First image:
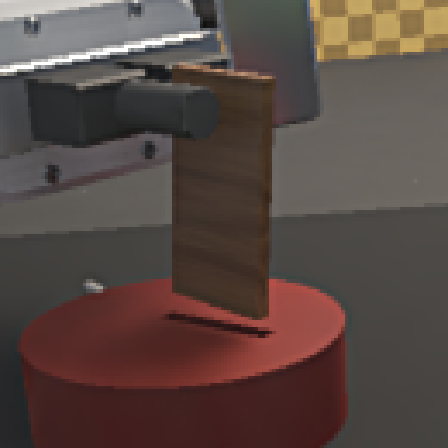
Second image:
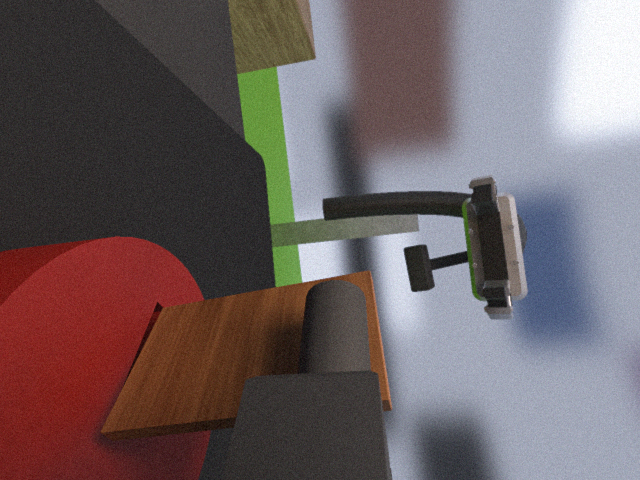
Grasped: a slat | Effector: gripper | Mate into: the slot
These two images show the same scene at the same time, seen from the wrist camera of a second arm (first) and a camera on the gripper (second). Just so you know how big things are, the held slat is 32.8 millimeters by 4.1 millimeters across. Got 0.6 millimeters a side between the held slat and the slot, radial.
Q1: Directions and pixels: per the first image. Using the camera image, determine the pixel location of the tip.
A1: (218, 305)
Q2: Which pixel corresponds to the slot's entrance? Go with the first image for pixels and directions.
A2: (216, 324)
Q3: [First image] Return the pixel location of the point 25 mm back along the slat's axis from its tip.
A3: (219, 209)
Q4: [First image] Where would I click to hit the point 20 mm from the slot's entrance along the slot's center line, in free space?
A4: (210, 249)
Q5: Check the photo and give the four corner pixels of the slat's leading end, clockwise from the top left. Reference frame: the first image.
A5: (171, 292), (183, 290), (267, 318), (256, 321)
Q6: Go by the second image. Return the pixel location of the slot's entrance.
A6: (139, 363)
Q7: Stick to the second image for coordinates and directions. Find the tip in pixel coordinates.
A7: (140, 364)
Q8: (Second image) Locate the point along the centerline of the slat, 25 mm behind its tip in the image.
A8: (234, 350)
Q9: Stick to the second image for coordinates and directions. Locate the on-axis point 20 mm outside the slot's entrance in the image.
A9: (211, 359)
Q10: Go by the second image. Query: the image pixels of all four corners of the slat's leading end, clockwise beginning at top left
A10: (162, 307), (170, 316), (111, 441), (99, 432)
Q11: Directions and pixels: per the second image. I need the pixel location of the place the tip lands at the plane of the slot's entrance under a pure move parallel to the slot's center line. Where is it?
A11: (127, 365)
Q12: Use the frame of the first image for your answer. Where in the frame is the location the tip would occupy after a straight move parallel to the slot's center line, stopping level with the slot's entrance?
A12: (219, 318)
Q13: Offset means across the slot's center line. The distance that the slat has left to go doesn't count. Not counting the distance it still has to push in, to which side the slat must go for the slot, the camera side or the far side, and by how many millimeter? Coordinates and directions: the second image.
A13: To the far side, 4.4 mm.
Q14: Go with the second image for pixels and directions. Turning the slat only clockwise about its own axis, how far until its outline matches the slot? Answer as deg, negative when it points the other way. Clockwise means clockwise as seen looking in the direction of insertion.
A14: -10
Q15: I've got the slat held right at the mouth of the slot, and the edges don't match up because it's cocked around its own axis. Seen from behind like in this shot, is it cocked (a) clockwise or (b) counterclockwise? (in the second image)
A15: a
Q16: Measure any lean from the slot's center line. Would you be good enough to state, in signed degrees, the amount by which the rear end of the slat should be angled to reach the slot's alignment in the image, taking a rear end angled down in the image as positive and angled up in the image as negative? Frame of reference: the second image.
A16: +4°
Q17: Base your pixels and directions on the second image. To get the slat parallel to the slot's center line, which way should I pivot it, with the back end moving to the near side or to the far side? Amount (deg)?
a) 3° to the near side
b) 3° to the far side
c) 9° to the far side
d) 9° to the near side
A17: b
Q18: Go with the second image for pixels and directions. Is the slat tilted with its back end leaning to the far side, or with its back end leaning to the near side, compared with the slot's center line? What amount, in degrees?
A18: 3° to the near side
